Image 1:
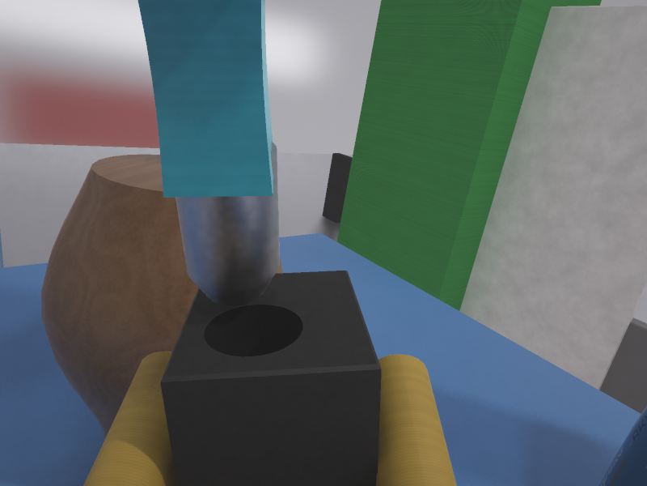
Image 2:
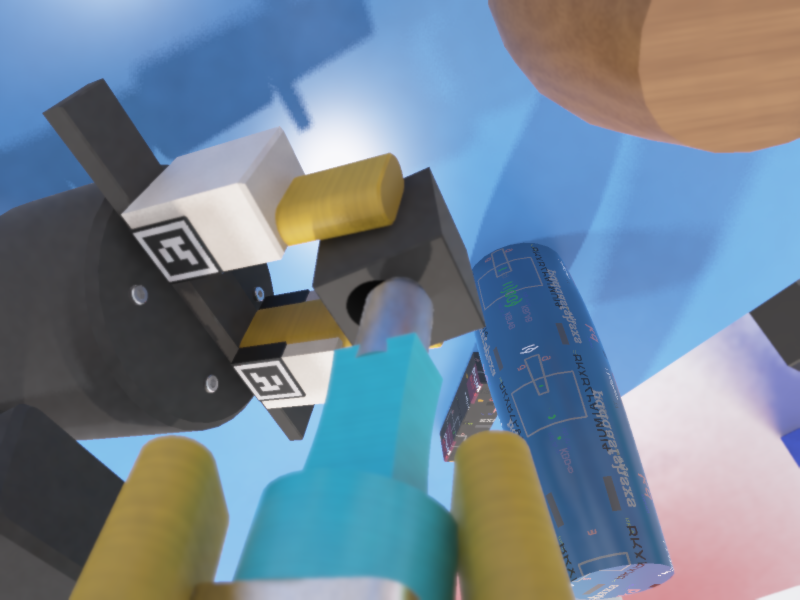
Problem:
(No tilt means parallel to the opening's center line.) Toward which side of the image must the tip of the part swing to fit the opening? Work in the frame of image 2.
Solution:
Left
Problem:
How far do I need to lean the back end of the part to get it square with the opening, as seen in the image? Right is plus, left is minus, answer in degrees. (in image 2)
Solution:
9.6°
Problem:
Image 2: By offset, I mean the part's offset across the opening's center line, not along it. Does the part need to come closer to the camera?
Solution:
No.
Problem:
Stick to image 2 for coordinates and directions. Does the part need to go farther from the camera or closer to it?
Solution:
Farther from the camera, by 6 mm.
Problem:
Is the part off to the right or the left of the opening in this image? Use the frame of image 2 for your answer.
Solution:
The right
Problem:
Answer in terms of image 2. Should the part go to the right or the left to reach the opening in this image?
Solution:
The left
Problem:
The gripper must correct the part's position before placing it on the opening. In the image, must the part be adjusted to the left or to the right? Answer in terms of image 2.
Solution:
To the left
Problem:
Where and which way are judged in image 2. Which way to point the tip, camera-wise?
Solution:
Away from the camera.
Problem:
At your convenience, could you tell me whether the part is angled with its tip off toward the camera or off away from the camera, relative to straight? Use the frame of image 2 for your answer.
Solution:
Toward
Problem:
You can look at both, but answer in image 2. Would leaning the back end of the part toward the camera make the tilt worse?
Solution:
No
